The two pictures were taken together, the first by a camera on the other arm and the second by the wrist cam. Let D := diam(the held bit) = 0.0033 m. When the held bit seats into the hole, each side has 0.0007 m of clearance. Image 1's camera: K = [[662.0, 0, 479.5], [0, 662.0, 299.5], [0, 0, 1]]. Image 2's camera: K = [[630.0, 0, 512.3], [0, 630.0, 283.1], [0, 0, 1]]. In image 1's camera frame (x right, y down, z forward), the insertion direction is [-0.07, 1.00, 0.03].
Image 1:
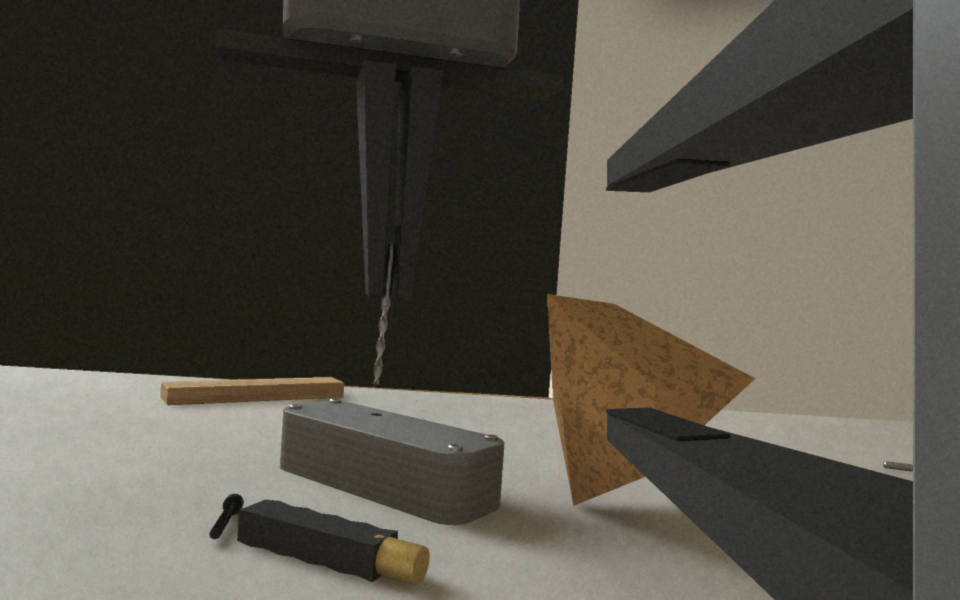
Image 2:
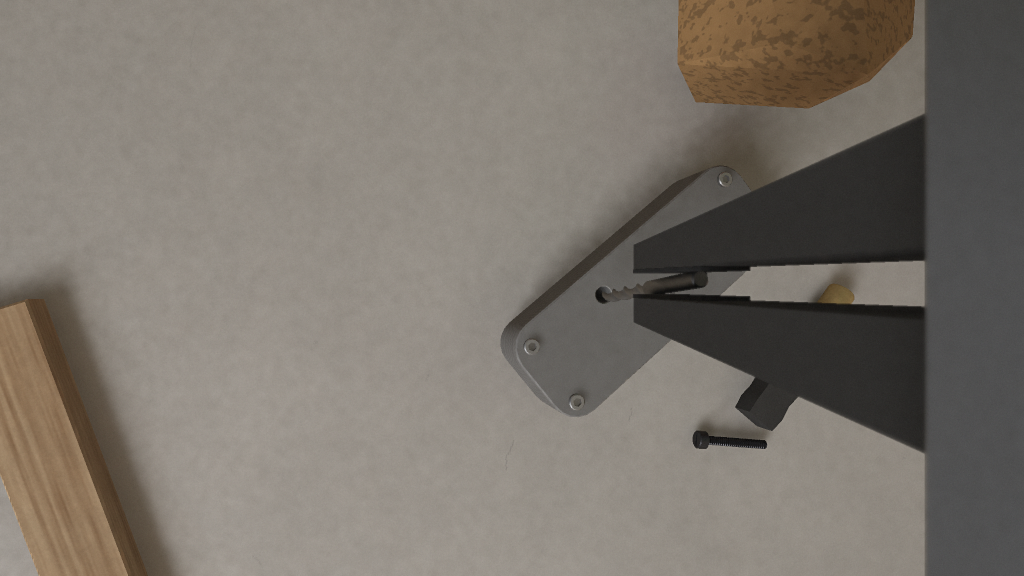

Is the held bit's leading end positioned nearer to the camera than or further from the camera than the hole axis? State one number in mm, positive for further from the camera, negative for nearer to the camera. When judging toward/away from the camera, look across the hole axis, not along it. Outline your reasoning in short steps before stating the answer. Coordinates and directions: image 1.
Image 1: leading end at (376, 384), hole at (377, 414)
Image 2: leading end at (606, 296), hole at (603, 294)
Let g be the gap along the axis, d the offset away from image 1's camera, and s the offset to the right in image 1
s ≈ -1.1 mm
In image 1 it looks 11.3 mm out along the axis: 0.98 g + 0.21 d = 11.3
In image 2 it looks 0.7 mm out along the axis: 0.35 g - 0.93 d + 0.15 s = 0.7
Solving: g = 10.9 mm, d = 3.2 mm
Answer: 3.2

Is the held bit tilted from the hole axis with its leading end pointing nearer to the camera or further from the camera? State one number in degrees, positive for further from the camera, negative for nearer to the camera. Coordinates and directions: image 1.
-3

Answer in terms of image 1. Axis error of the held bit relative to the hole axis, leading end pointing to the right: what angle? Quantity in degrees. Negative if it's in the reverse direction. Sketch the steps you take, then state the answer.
Leading end at (376, 384)
50 mm back along its center line: (391, 253)
If it were straight, that would be at (385, 252)
The difference has a component of 6.2 px to the right
At about 2.66 px/mm, that's 6.2 / 2.66 = 2.3 mm
Its tail end leans asin(2.3 / 50) = 3° that way, so its leading end points to the left
Answer: -3

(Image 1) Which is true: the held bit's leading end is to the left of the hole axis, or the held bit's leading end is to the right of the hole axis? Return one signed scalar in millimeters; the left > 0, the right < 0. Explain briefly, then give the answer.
Leading end at (376, 384), hole at (377, 414)
Gap along the axis ≈ 10.9 mm
Pushed straight in, it lands at (374, 412)
Its miss has a component of 2.9 px to the left
Scale that way ≈ 2.67 px/mm
Offset = 2.9 / 2.67 = 1.1 mm
Answer: 1.1
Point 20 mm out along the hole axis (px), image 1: (380, 361)
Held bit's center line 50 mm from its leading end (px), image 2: (690, 280)
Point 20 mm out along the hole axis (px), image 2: (631, 293)
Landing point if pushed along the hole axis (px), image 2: (592, 297)
